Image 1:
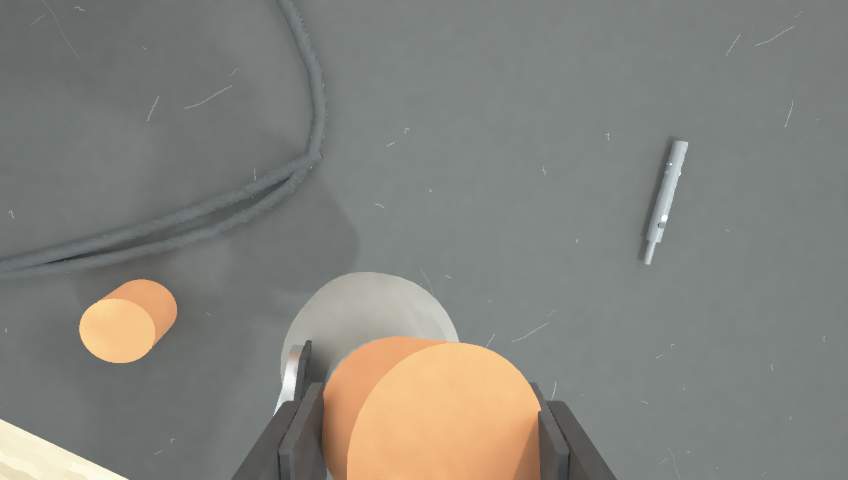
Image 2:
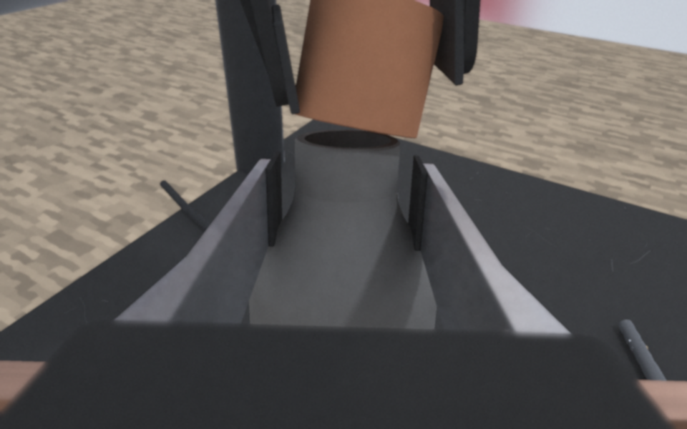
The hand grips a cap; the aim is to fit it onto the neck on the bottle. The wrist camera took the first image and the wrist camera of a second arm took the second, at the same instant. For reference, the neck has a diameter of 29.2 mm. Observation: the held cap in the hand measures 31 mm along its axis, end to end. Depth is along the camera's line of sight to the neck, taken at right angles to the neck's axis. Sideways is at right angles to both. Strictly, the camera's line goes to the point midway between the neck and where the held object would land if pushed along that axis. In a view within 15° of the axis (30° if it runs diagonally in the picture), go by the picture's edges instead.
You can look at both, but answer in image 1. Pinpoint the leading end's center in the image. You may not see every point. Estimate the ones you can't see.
(396, 417)
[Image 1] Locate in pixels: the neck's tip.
(388, 403)
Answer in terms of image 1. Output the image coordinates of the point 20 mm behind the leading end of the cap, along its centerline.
(430, 438)
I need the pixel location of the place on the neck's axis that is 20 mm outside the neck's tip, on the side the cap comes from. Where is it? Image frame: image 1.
(400, 434)
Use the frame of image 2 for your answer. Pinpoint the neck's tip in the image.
(347, 138)
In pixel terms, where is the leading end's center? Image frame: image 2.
(353, 125)
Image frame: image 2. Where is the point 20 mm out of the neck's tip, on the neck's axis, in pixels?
(349, 63)
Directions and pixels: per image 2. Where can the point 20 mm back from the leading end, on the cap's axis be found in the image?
(369, 49)
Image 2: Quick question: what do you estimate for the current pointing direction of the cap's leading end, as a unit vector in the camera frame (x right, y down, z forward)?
[-0.19, 0.96, 0.22]
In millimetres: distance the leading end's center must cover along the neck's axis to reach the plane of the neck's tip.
4 mm
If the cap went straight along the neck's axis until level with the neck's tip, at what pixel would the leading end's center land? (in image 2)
(353, 140)
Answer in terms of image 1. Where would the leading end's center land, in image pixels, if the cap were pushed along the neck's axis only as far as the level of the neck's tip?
(394, 411)
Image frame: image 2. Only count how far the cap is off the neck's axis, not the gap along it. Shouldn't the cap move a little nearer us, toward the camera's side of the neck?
No
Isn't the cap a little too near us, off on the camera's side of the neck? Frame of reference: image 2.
Yes
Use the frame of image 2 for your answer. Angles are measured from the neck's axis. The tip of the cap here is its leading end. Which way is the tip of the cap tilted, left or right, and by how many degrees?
Left, 10 degrees
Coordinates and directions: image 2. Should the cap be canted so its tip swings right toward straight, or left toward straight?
Right
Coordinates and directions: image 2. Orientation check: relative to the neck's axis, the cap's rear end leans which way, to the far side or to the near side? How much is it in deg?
7 degrees to the far side
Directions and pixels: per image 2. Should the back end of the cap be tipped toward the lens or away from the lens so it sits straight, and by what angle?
Toward the lens, 7°
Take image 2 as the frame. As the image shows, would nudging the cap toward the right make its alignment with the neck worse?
Yes
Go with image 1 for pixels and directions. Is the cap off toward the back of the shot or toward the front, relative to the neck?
Toward the back
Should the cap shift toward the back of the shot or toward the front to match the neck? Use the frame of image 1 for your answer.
Toward the front
